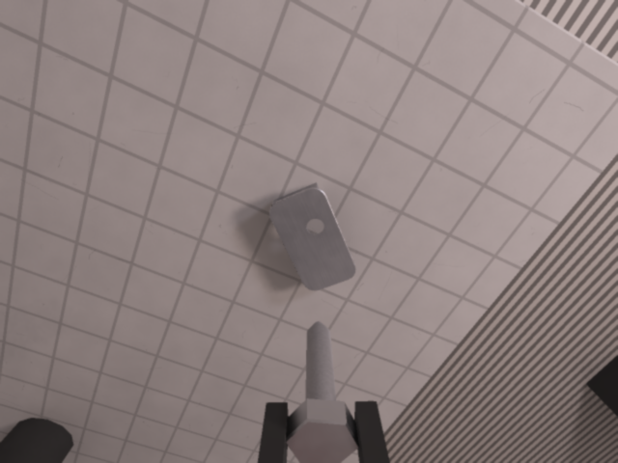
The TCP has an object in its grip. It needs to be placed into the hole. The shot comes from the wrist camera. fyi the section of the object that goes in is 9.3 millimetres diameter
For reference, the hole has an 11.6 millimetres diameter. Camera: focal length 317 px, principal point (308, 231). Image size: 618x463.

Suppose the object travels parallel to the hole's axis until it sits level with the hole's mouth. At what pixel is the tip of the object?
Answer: (315, 236)

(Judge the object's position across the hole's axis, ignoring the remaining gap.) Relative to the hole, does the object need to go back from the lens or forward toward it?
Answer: Forward toward the lens, 6.7 mm.

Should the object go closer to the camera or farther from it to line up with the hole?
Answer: Closer

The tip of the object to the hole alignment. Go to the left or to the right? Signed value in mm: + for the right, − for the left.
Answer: +0.3

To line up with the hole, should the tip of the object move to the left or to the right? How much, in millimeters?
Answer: 0.3 mm right

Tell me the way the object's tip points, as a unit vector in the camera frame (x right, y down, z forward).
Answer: [0.00, -0.39, 0.92]

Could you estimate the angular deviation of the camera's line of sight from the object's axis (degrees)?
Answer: 39.2

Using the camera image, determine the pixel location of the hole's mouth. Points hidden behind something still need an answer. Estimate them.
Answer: (315, 227)

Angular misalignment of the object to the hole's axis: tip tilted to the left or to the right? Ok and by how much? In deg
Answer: 0.0°

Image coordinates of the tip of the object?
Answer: (318, 324)

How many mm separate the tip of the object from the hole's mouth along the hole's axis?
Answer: 88.8 mm

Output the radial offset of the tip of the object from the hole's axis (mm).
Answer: 6.7
